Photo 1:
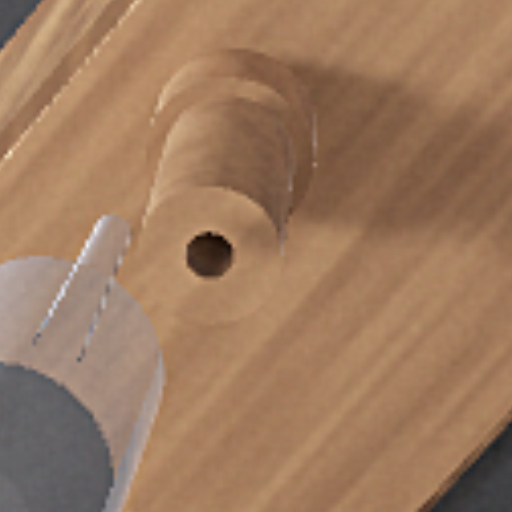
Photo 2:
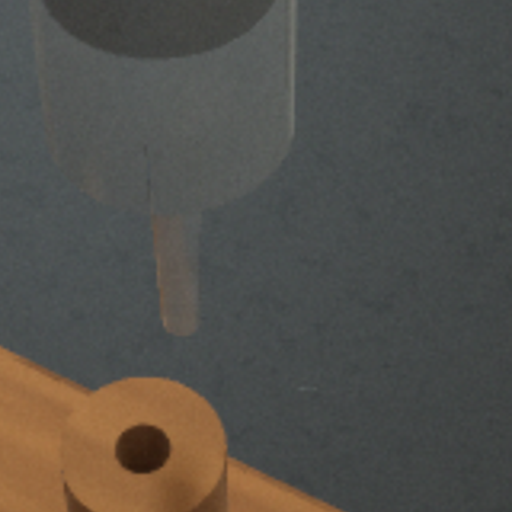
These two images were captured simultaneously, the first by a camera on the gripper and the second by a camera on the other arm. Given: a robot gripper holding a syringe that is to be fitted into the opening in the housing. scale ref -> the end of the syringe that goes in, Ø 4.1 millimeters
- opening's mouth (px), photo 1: [209, 255]
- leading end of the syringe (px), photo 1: [114, 231]
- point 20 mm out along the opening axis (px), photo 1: [187, 364]
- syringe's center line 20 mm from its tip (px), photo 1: [62, 339]
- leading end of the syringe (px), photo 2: [182, 319]
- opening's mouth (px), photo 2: [142, 448]
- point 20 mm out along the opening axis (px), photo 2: [130, 314]
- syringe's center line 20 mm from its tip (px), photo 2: [172, 159]
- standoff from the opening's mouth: 5.6 mm
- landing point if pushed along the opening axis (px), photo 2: [184, 356]
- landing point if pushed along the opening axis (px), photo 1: [122, 204]
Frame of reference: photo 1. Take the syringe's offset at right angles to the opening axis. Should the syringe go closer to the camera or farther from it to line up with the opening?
Farther
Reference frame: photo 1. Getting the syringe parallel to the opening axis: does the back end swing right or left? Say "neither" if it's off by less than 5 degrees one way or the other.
neither
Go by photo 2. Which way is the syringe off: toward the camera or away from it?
Away from the camera, 8.6 mm.
